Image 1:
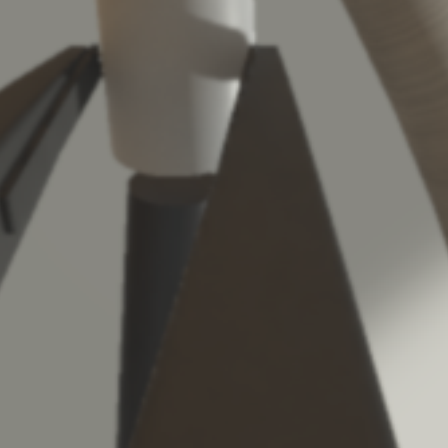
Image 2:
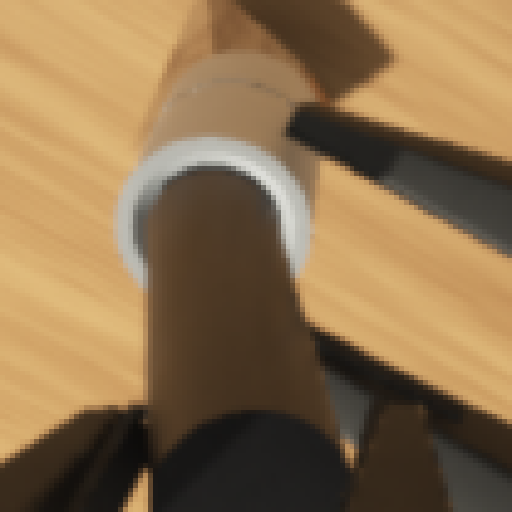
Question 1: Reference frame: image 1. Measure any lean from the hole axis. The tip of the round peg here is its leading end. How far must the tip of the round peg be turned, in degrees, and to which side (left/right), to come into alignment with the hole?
7 degrees, left
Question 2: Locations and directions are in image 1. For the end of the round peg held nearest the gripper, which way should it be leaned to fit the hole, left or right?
right
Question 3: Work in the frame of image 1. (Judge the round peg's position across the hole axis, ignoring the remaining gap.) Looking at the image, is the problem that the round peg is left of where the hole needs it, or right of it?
It's left of it.
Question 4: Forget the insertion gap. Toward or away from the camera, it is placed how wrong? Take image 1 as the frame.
Too far away from the camera
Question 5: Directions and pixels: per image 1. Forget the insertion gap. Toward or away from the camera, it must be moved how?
Toward the camera
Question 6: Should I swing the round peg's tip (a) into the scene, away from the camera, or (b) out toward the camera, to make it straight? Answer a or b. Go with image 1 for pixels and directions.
b
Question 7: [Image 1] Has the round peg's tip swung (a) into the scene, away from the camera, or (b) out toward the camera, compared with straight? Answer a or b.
a
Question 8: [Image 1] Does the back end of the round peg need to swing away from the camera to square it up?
Yes
